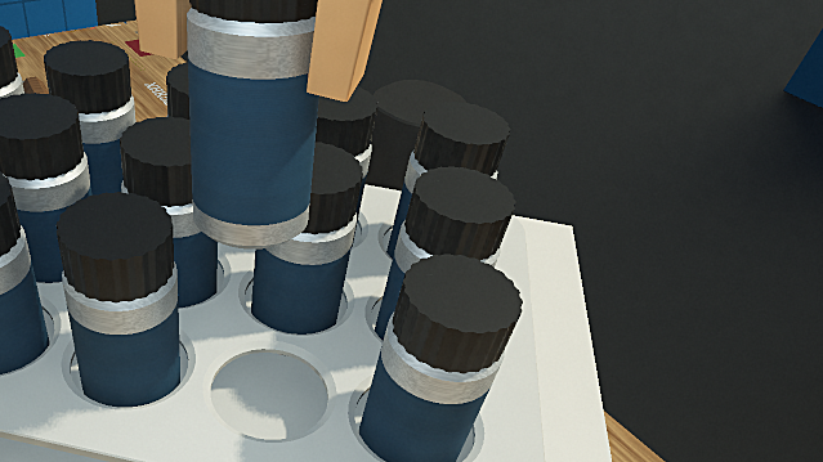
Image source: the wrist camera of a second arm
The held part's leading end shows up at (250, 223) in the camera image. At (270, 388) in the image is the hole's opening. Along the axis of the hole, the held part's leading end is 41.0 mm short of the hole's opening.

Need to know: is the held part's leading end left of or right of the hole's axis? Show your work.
Bottom at (250, 223), hole at (270, 388)
Gap along the axis ≈ 41.0 mm
Pushed straight in, it lands at (242, 345)
Its miss has a component of 30.9 px left
Scale that way ≈ 3.7 px/mm
Offset = 30.9 / 3.7 = 8.4 mm
So: Left

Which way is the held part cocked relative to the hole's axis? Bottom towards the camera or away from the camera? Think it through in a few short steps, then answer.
Bottom at (250, 223)
30 mm back along its center line: (254, 95)
If it were straight, that would be at (258, 102)
The difference has a component of 7.6 px away from the camera
At about 2.28 px/mm, that's 7.6 / 2.28 = 3.3 mm
Its top leans asin(3.3 / 30) = 6° that way, so its bottom points towards the camera
So: Towards

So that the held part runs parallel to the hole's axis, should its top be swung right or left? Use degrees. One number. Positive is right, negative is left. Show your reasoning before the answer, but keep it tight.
Bottom at (250, 223)
30 mm back along its center line: (254, 95)
If it were straight, that would be at (258, 102)
The difference has a component of 5.5 px left
At about 4.89 px/mm, that's 5.5 / 4.89 = 1.1 mm
Its top leans asin(1.1 / 30) = 2° that way, so its bottom points right
So: 2

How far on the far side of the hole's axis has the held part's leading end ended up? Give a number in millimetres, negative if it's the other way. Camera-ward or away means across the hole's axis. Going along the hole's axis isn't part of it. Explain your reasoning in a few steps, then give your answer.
Bottom at (250, 223), hole at (270, 388)
Gap along the axis ≈ 41.0 mm
Pushed straight in, it lands at (242, 345)
Its miss has a component of 40.1 px away from the camera
Scale that way ≈ 2.73 px/mm
Offset = 40.1 / 2.73 = 14.7 mm
So: 14.7
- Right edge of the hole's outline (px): (329, 393)
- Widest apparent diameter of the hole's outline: 119 px
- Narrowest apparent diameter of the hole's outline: 90 px
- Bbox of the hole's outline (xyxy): [210, 345, 329, 435]
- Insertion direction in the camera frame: [-0.08, 0.69, 0.72]
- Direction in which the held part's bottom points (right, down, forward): [-0.04, 0.77, 0.63]
